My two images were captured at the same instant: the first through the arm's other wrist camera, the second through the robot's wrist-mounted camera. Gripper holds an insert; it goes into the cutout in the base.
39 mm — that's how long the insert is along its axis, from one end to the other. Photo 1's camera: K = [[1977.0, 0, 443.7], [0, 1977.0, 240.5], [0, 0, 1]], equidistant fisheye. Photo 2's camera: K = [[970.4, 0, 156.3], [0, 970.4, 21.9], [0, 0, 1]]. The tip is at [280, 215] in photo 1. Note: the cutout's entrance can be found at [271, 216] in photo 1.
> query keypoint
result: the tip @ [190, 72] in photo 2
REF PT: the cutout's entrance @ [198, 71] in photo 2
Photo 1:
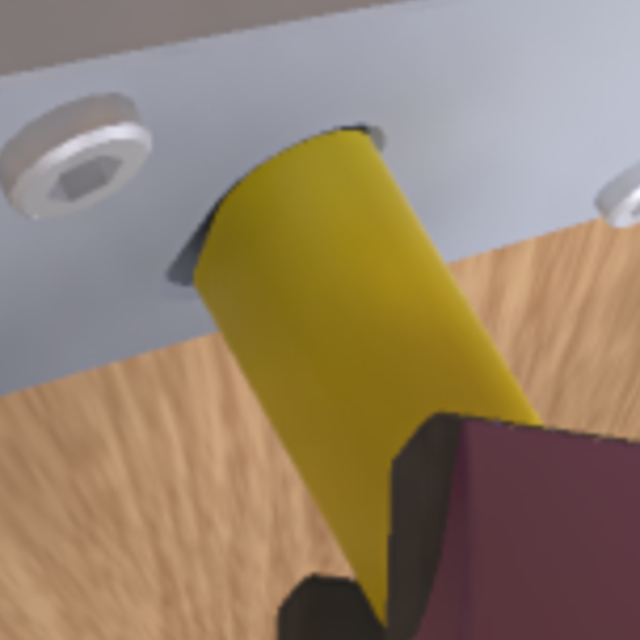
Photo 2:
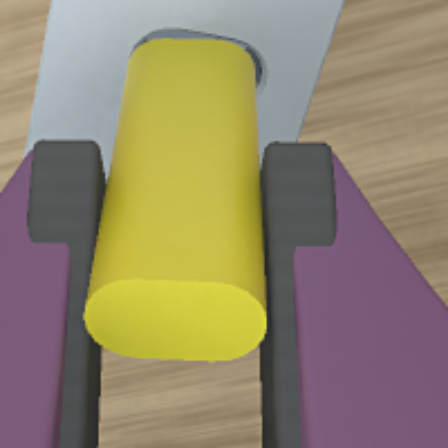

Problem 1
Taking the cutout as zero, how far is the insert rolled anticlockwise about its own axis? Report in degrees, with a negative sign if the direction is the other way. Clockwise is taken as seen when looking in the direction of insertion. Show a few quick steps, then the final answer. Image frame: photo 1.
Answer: Across its tip, its midline runs from [205, 242] to [353, 189]
Matched to the cutout, that would run from [210, 232] to [347, 199]
So it's rolled about 12° anticlockwise
Answer: 12

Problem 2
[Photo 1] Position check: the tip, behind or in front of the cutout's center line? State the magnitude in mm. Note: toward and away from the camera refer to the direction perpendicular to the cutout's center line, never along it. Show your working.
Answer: Photo 1: tip at [280, 215], cutout at [271, 216]
Photo 2: tip at [190, 72], cutout at [198, 71]
Let g be the gap along the axis, d the offset away from photo 1's camera, and s the offset to the right in photo 1
s ≈ 0.5 mm
In photo 1 it looks 0.2 mm out along the axis: 0.94 g + 0.33 d = 0.2
In photo 2 it looks -0.8 mm across the axis (right is positive): 0.91 d - 0.41 s = -0.8
Solving: g = 0.4 mm, d = -0.7 mm
Answer: In front, 0.7 mm

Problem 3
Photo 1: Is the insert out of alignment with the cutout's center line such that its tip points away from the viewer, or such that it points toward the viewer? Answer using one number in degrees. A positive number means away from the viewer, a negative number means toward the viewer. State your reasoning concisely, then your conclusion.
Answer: If it were straight, the insert would be seen about 71° from end-on
It's seen about 68° from end-on
Its tail end leans 71 - 68 = 3° toward the viewer, so its tip points away from the viewer
Answer: 3

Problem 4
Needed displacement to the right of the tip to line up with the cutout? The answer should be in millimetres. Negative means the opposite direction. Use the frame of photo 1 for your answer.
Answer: -0.5
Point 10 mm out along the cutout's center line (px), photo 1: [361, 378]
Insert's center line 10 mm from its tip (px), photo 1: [373, 375]
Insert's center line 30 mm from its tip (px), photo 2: [179, 245]
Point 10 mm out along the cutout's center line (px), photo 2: [199, 118]
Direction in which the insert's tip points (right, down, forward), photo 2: [0.06, -0.48, 0.87]
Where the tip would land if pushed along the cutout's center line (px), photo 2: [190, 70]
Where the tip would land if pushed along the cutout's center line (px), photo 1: [276, 208]

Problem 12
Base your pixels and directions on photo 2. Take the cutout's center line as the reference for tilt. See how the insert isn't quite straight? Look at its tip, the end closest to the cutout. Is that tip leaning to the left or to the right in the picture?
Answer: Right

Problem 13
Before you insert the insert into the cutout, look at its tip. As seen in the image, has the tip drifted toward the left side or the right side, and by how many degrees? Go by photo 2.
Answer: The right side, 2 degrees
